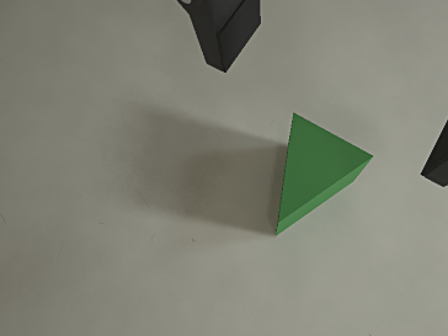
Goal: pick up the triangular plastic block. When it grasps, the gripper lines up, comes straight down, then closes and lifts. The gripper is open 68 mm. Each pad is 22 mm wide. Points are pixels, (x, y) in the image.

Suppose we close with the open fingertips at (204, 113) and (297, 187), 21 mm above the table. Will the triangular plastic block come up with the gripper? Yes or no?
No
